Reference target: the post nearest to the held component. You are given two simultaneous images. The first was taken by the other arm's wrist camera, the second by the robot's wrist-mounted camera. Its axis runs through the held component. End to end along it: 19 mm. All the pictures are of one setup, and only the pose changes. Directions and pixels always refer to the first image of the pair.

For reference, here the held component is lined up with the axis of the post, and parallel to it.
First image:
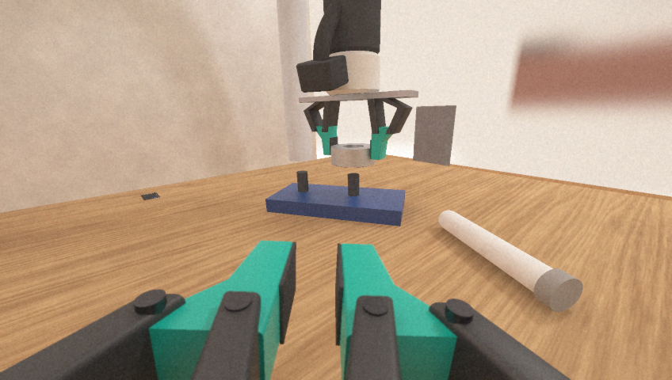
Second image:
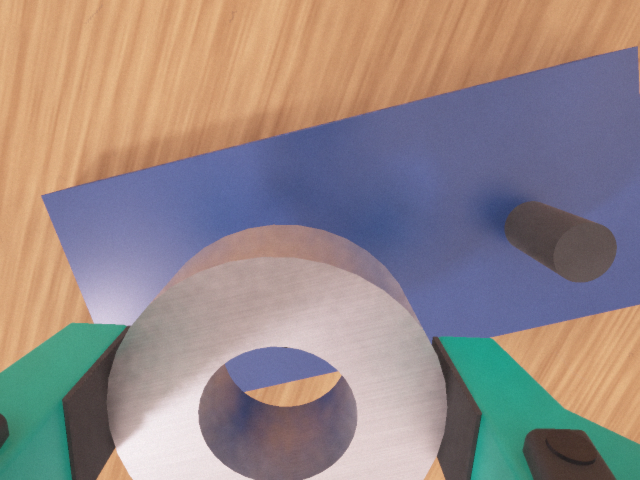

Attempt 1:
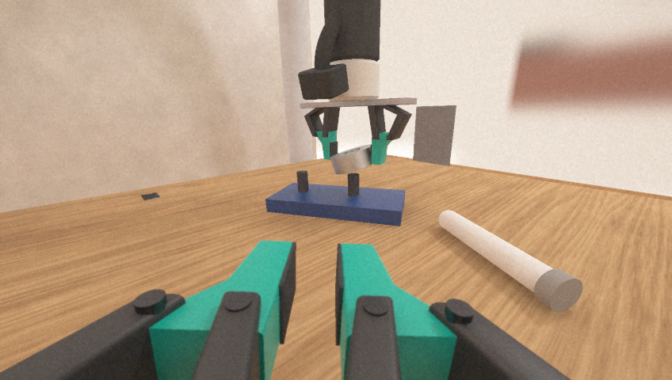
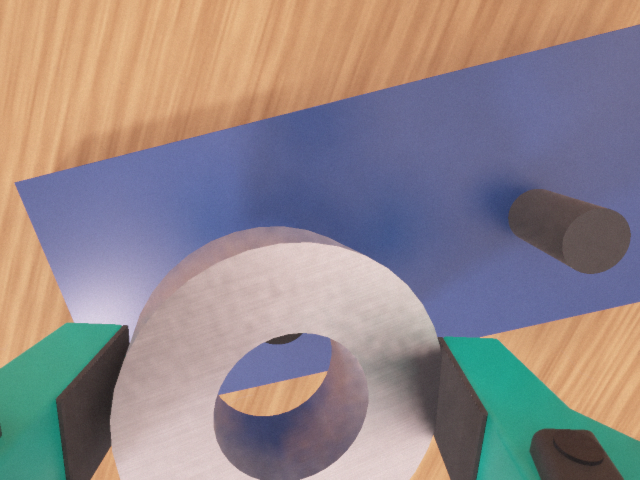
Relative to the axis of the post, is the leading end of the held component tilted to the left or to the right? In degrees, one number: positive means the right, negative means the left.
17

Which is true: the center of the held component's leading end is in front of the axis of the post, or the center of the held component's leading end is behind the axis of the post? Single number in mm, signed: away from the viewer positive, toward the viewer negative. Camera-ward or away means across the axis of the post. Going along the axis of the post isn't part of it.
4.2

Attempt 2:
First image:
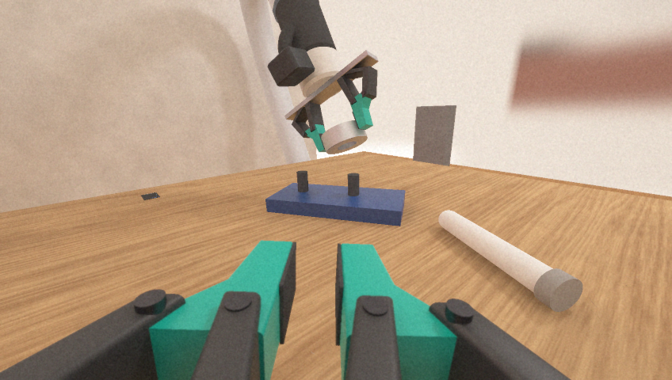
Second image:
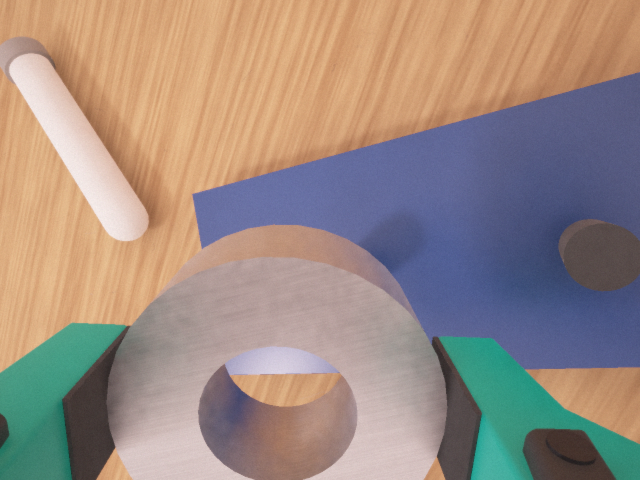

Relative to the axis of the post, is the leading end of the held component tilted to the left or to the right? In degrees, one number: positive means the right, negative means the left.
19

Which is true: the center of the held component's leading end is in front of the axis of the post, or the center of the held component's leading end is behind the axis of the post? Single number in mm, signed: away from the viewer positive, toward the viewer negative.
9.0
